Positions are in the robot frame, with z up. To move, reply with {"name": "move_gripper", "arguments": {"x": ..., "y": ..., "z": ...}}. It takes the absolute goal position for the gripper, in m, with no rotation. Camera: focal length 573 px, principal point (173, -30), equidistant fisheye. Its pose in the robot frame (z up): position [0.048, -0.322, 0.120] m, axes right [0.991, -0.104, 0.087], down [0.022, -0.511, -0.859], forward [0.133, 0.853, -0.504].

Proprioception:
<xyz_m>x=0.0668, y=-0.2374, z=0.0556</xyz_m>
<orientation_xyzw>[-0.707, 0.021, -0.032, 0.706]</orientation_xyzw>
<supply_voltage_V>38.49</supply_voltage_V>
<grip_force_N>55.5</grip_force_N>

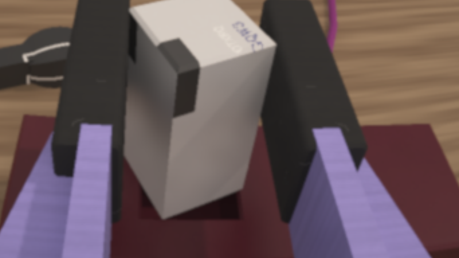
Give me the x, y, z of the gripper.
x=0.0668, y=-0.2374, z=0.0556

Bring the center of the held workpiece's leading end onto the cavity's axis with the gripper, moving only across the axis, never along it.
{"name": "move_gripper", "arguments": {"x": 0.0682, "y": -0.2387, "z": 0.0556}}
